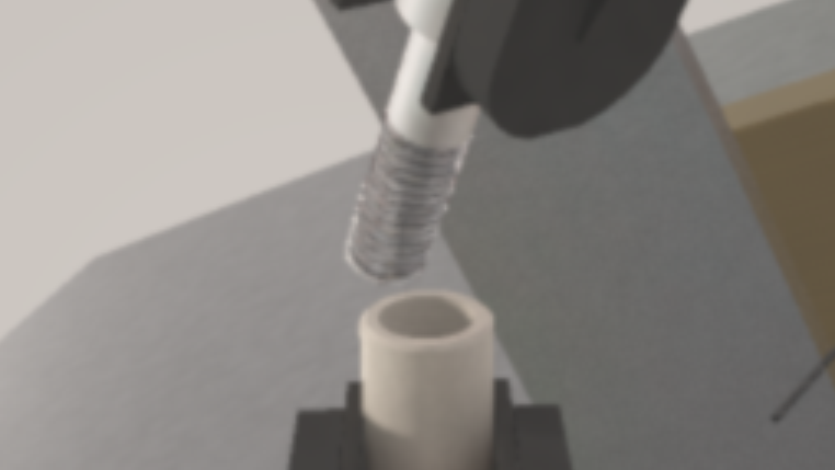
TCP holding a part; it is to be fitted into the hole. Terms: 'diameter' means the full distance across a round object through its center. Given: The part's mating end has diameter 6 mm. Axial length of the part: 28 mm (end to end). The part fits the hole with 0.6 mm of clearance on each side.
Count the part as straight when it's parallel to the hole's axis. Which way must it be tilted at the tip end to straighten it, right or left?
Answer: right

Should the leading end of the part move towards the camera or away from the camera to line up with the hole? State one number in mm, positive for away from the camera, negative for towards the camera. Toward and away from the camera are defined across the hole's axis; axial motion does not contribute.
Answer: 2.2

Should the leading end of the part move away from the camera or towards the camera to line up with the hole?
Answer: Away

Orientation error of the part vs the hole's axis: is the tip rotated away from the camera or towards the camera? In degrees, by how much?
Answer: Away, 20°

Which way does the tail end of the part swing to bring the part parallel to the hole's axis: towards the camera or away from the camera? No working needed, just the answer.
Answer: Away

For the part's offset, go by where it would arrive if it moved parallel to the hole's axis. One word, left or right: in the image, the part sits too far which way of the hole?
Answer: left

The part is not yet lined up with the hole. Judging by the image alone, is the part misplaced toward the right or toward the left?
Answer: Toward the left

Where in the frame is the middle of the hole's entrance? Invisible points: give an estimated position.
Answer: [426, 316]

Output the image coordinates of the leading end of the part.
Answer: [384, 258]

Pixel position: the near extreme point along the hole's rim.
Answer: [427, 338]

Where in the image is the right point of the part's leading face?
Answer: [423, 264]

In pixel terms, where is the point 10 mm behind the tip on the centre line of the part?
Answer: [418, 156]

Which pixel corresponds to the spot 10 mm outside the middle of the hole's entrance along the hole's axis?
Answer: [424, 192]

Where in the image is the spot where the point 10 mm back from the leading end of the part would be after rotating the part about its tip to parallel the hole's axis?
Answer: [380, 127]

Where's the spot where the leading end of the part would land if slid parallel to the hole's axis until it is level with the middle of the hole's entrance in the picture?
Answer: [386, 330]
